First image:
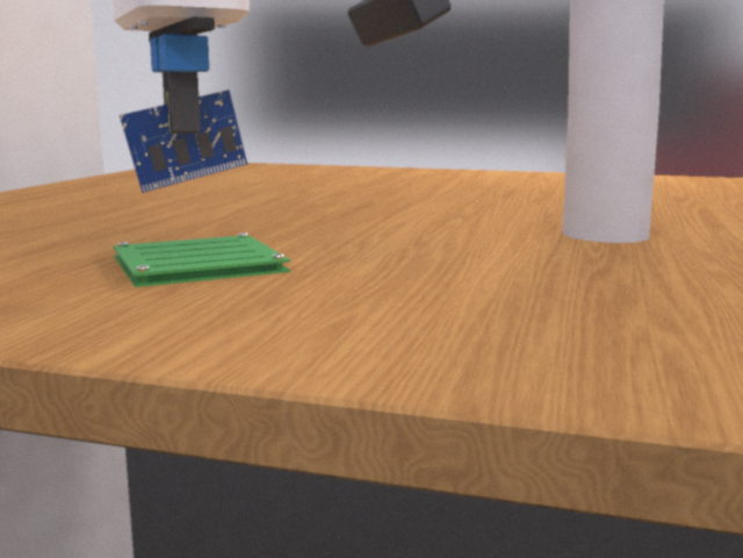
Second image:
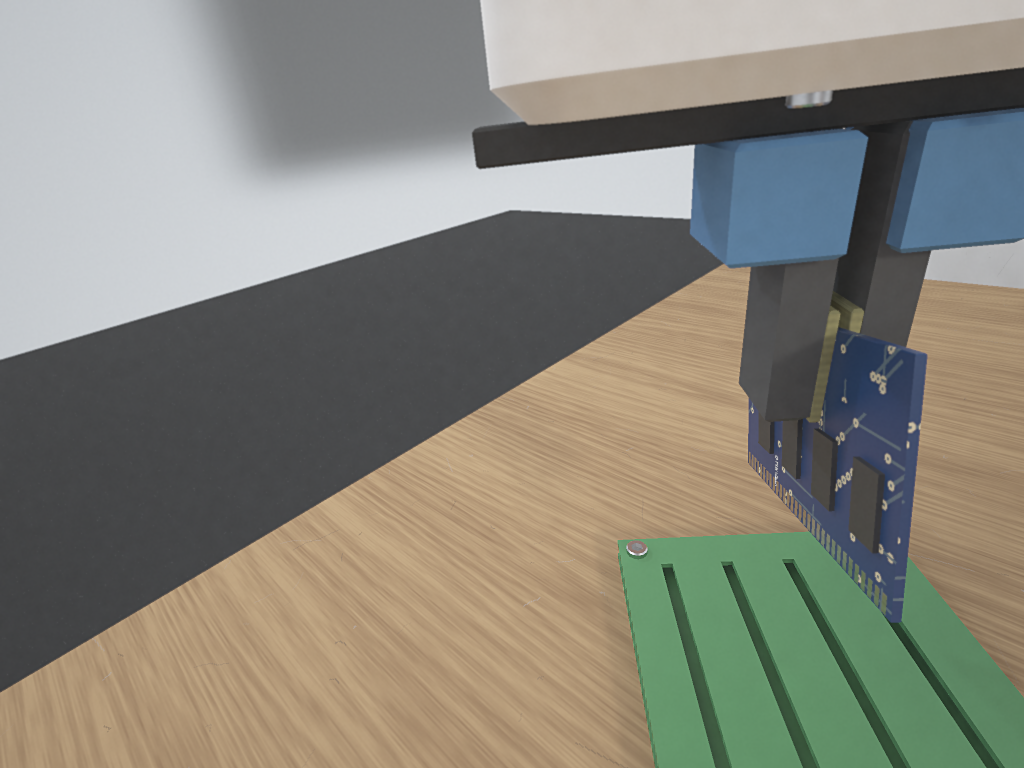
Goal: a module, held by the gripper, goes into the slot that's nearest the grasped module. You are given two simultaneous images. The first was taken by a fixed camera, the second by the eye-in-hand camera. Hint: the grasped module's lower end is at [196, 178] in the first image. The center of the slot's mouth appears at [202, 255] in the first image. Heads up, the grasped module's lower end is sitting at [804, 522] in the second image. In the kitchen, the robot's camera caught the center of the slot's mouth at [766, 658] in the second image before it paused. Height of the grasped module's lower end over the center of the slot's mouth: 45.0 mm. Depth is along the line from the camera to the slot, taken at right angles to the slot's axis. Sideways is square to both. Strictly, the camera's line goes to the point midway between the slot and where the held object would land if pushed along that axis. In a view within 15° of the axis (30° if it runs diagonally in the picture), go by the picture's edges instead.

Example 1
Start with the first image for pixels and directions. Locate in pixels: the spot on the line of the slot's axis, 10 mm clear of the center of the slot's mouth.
[201, 238]

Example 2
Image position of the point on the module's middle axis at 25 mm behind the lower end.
[184, 135]

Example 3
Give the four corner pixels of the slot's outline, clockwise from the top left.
[144, 259], [254, 250], [256, 251], [145, 260]

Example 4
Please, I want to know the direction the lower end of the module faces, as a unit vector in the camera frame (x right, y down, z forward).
[0.19, 0.92, 0.33]

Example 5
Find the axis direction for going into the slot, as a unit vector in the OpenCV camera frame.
[0.00, 0.97, 0.24]

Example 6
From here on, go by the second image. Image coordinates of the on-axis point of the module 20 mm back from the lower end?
[807, 436]

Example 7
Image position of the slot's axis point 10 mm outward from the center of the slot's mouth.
[771, 632]

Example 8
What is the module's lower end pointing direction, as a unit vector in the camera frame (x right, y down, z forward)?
[0.11, 0.96, 0.26]

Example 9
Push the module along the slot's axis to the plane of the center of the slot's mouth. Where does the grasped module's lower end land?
[778, 655]

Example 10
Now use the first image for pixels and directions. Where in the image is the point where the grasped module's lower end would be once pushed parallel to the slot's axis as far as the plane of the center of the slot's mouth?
[199, 254]

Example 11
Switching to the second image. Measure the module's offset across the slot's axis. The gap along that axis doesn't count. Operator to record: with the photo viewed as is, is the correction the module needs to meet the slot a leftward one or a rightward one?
Leftward

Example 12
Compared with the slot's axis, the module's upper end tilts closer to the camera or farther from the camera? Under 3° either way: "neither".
Farther

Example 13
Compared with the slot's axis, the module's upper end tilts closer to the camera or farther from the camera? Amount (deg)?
Farther, 11°

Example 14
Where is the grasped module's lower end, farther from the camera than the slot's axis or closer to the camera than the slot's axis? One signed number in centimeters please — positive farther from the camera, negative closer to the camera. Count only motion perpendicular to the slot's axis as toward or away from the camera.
0.20

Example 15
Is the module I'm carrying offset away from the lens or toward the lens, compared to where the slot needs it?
It's offset away from the lens.

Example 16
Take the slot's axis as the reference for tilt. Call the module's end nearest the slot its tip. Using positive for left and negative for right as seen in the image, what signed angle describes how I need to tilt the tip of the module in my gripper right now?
7°

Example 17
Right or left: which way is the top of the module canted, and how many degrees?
Left, 7 degrees

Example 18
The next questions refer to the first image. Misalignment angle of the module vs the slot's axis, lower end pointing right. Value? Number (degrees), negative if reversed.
12

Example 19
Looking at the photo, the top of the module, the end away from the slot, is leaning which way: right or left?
left

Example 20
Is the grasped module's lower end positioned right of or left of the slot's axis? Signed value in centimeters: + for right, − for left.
-0.13
